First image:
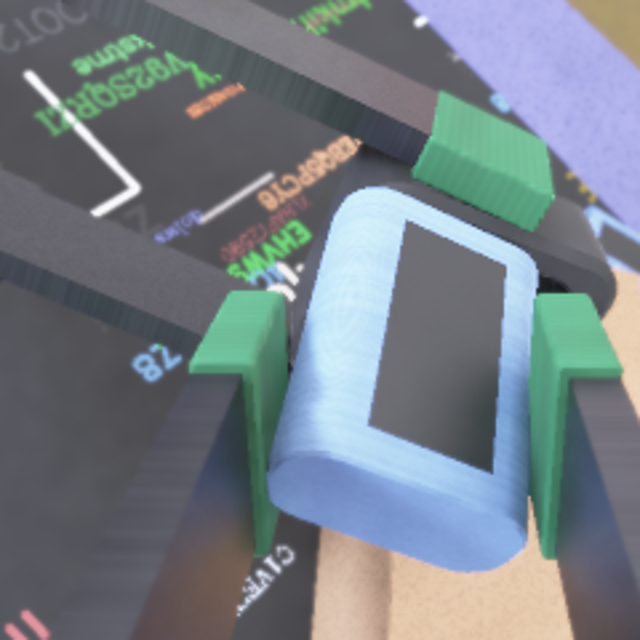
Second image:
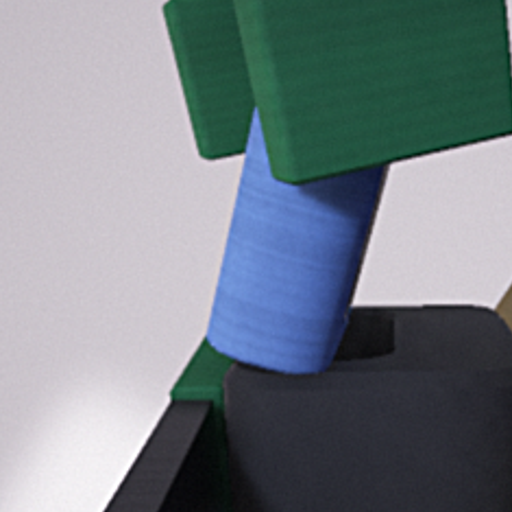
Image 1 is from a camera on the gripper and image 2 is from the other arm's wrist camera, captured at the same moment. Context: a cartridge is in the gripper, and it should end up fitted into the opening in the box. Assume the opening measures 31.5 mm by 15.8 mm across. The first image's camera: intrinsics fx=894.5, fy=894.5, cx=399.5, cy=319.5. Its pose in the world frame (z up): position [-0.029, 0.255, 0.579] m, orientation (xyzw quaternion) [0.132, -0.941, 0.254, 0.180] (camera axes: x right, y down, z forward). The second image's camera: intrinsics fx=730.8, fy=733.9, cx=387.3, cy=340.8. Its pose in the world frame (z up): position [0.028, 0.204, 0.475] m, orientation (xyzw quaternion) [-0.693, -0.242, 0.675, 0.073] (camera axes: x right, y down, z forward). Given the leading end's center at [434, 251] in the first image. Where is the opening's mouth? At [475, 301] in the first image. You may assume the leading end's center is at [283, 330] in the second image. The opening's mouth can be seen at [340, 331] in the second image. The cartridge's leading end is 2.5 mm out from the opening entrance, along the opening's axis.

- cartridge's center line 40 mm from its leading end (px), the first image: [400, 487]
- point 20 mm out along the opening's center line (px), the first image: [491, 380]
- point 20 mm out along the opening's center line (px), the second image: [335, 190]
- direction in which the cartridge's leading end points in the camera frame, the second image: [-0.27, 0.92, 0.28]
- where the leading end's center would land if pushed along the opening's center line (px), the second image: [284, 349]
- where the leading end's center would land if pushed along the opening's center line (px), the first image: [433, 243]
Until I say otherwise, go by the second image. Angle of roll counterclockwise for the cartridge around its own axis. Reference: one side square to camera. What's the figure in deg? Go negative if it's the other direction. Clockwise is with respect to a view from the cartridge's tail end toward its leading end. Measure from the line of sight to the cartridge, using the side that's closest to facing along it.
-7
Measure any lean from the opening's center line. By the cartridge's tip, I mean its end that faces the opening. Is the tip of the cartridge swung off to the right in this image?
No.
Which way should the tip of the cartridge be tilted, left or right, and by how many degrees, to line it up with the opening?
Right, 16 degrees
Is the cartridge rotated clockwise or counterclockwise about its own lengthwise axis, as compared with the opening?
clockwise
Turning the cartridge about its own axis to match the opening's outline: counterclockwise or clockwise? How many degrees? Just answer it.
counterclockwise, 2°
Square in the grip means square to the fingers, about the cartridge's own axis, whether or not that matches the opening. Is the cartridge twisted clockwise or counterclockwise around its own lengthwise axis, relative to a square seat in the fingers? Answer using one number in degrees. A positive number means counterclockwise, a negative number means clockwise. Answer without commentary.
-27
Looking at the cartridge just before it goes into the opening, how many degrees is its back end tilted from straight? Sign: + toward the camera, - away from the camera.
+5°
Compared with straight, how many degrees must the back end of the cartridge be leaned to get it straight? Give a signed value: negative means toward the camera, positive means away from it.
+5°
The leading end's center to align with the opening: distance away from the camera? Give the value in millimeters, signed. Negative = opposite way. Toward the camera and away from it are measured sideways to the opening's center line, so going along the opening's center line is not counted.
9.5
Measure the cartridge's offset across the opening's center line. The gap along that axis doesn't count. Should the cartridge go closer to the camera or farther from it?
Farther
